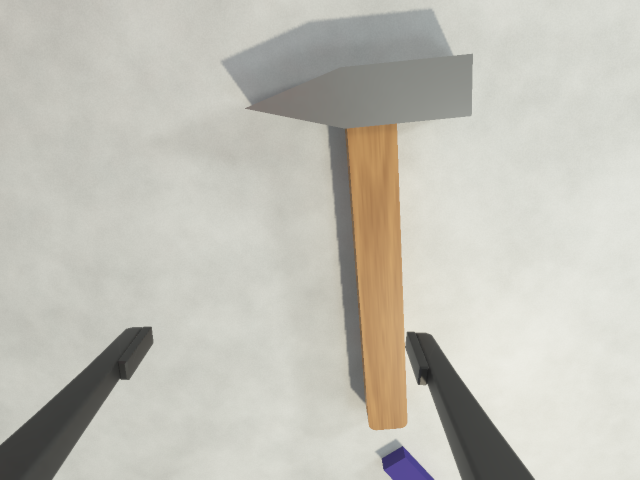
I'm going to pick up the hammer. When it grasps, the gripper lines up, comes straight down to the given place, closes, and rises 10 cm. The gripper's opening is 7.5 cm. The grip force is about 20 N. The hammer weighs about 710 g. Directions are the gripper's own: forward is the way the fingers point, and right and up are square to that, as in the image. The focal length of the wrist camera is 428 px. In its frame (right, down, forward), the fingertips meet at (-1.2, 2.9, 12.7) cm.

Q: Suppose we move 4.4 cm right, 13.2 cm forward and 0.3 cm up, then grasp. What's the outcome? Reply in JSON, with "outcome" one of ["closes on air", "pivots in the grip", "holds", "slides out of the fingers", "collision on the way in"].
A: {"outcome": "pivots in the grip"}
